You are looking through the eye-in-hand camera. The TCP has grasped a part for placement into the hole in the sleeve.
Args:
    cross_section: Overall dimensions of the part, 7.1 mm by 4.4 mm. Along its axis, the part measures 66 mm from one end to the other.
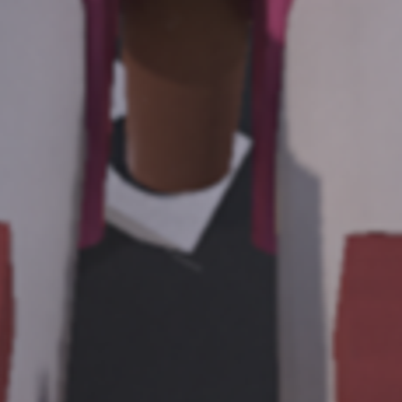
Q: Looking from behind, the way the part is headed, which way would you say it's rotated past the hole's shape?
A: Counterclockwise.
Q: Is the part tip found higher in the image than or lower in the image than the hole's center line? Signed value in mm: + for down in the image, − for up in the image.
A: 0.4
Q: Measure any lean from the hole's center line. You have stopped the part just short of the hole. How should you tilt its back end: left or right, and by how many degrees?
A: Right, 11°
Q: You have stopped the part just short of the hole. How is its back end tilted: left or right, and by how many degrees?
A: Left, 11°
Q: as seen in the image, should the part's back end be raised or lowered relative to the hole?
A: it should be lowered.
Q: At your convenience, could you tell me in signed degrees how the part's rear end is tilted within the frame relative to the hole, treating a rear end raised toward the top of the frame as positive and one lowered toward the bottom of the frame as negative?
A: +16°
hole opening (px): (151, 156)
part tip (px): (180, 163)
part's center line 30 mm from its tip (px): (186, 10)
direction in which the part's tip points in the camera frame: [-0.03, 0.38, 0.92]
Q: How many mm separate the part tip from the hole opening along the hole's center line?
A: Hard to tell when looking along the axis: about 5 to 20 mm. A look from the side would settle it.
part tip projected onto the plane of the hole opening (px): (150, 161)
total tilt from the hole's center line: 20°
